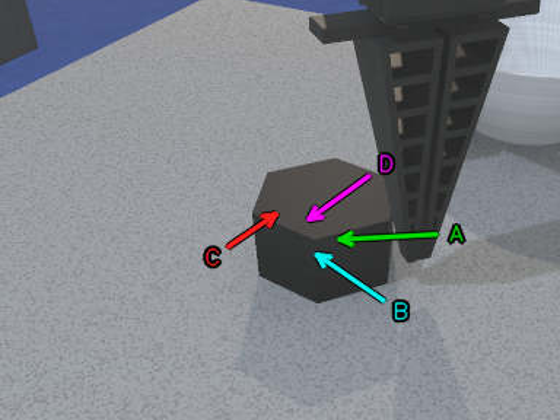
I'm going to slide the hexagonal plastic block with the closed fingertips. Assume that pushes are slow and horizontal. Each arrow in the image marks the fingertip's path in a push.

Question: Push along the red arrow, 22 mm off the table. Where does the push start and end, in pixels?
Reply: From (228, 246) to (275, 214)

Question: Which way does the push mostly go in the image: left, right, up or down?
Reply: right

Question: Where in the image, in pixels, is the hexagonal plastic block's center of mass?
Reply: (326, 227)

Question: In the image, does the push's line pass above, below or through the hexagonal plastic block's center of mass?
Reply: Above it

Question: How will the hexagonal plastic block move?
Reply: It slides, and turns clockwise by about 25° (seen from above).
